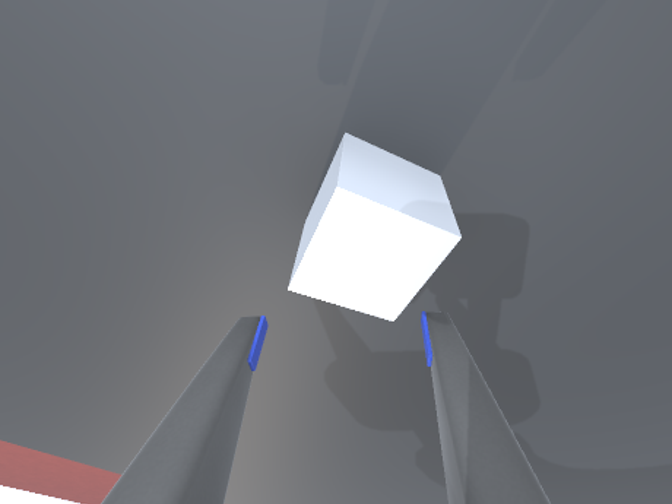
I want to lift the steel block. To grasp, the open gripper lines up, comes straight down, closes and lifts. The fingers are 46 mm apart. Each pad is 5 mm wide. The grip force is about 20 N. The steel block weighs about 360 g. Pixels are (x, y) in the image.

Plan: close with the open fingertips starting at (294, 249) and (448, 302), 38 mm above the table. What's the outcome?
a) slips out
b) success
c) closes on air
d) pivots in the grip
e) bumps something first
c
